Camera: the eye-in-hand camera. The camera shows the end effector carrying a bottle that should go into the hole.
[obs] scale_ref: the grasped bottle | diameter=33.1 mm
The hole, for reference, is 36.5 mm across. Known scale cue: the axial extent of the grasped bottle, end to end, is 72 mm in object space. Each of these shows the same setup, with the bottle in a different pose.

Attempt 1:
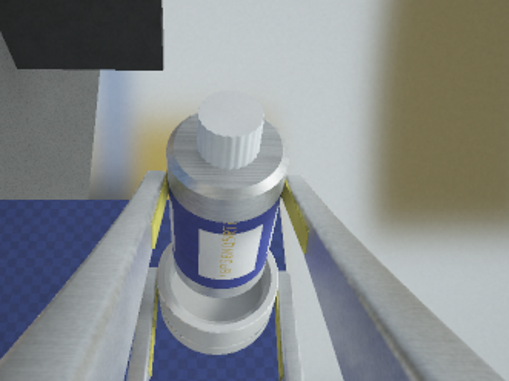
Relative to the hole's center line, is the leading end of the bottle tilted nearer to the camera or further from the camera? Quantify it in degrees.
0°

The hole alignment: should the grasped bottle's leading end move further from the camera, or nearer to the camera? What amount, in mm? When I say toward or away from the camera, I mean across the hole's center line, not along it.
0 mm

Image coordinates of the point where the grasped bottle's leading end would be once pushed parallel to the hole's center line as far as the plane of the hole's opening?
(217, 273)

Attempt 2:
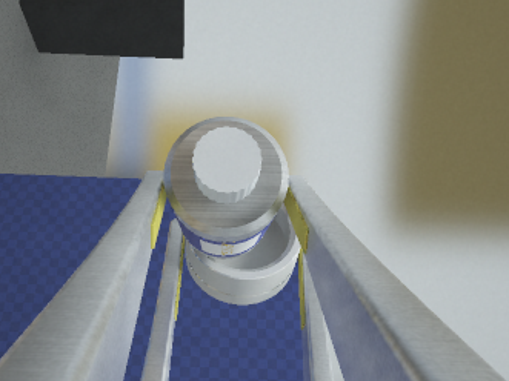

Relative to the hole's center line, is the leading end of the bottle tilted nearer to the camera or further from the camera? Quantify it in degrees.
22° further

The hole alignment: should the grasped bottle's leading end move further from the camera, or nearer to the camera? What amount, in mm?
1 mm further

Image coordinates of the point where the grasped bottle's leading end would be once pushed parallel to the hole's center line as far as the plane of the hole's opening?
(222, 224)

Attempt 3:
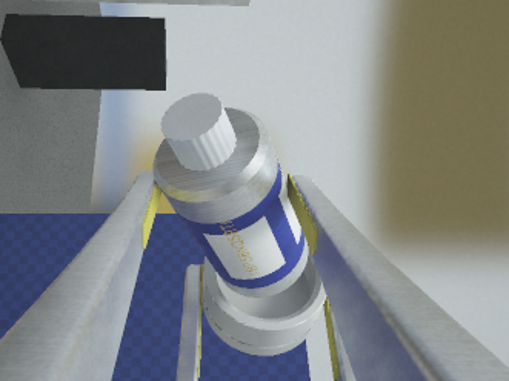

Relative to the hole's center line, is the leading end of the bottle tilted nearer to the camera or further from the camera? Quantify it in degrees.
6° further

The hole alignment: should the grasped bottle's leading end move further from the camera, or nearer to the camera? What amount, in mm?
0 mm

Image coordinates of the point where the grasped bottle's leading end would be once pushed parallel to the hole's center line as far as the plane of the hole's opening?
(260, 267)

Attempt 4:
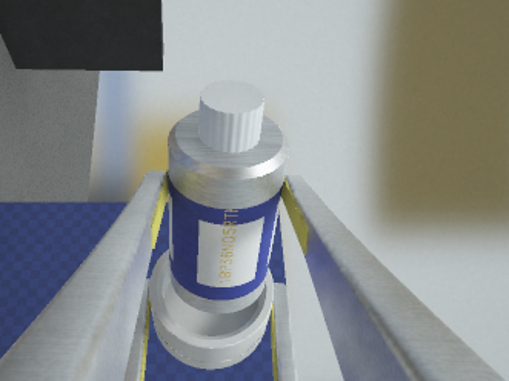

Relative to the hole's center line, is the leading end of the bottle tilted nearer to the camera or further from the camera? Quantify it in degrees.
11° nearer

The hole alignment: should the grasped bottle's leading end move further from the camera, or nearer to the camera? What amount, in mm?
2 mm further

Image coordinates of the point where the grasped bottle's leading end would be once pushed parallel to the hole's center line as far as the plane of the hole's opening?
(216, 290)

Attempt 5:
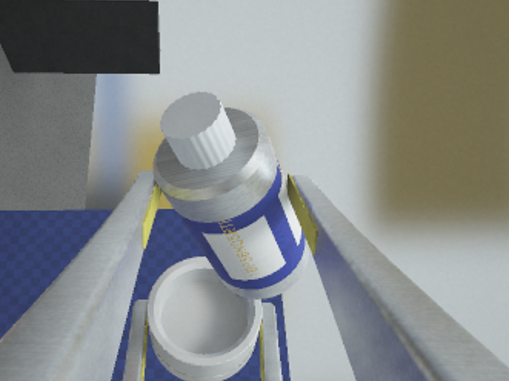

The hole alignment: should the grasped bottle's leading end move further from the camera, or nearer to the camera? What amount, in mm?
7 mm nearer

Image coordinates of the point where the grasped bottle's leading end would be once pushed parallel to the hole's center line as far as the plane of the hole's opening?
(254, 297)
